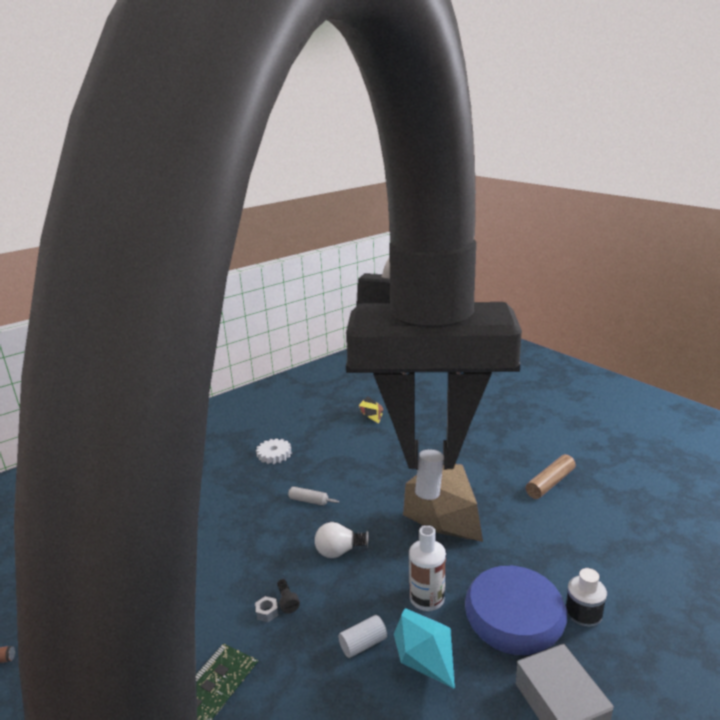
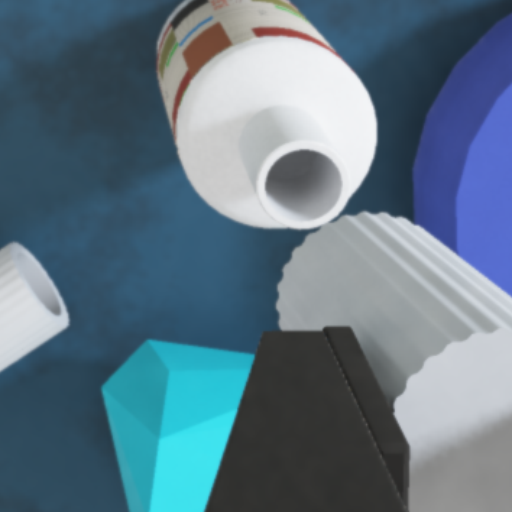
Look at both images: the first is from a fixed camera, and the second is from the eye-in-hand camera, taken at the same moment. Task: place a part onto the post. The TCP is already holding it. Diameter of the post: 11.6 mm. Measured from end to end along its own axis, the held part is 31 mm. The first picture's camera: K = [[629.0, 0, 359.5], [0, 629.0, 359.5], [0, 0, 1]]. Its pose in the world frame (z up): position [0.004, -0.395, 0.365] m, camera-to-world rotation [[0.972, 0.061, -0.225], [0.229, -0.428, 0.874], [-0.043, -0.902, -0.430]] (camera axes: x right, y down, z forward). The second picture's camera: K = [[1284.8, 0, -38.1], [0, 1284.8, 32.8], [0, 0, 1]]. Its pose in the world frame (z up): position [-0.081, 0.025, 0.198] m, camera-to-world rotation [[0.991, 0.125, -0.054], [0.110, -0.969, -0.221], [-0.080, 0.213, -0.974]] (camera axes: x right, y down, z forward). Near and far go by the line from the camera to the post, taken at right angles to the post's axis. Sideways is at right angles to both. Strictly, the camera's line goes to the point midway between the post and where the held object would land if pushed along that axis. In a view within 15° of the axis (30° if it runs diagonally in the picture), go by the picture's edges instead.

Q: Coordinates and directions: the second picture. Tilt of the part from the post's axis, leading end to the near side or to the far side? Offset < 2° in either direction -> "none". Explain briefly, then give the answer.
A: If it were straight, the part would be seen about 27° from end-on
It's seen about 26° from end-on
Its back end leans 27 - 26 = 1° to the near side, so its leading end points to the far side
Final answer: none
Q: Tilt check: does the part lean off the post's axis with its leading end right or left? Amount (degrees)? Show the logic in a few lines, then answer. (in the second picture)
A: Leading end at (365, 299)
30 mm back along its center line: (498, 437)
If it were straight, that would be at (456, 465)
The difference has a component of 50.3 px right
At about 13.68 px/mm, that's 50.3 / 13.68 = 3.7 mm
Its back end leans asin(3.7 / 30) = 7° that way, so its leading end points left
Final answer: Left, 7°
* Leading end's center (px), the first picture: (427, 492)
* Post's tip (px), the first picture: (427, 530)
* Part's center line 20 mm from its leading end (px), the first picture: (430, 469)
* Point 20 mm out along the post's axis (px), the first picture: (427, 509)
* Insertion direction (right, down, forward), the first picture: [0.04, 0.90, 0.43]
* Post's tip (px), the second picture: (303, 185)
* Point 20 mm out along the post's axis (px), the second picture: (336, 245)
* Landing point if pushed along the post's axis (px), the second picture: (302, 182)
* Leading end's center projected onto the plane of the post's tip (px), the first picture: (427, 530)
